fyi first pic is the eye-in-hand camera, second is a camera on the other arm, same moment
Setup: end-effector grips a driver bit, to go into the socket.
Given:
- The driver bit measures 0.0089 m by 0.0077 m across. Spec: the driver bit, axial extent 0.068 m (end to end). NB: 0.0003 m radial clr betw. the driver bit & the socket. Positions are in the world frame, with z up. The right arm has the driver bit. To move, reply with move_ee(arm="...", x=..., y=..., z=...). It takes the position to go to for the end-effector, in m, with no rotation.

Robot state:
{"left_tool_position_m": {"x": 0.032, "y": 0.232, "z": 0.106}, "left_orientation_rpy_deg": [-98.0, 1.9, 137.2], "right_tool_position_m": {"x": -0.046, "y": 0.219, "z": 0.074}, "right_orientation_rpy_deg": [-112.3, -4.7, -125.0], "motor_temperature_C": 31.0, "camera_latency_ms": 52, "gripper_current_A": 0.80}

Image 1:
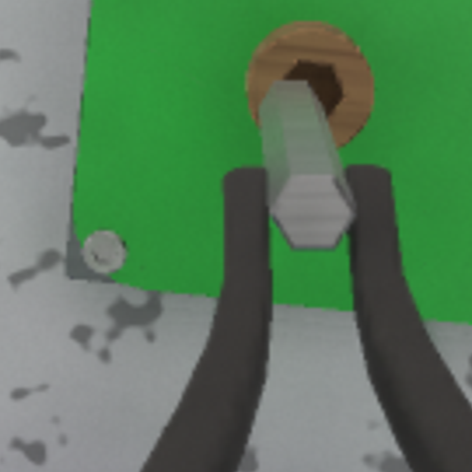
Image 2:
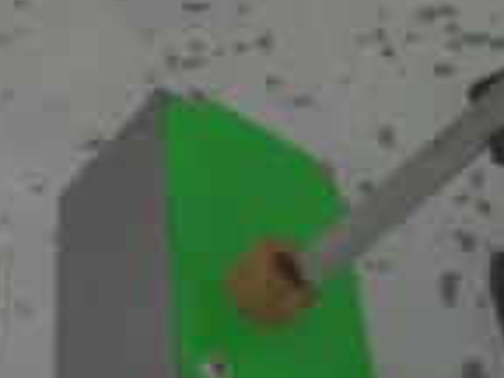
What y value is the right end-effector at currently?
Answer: 0.219 m
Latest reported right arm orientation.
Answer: [-112.3, -4.7, -125.0]
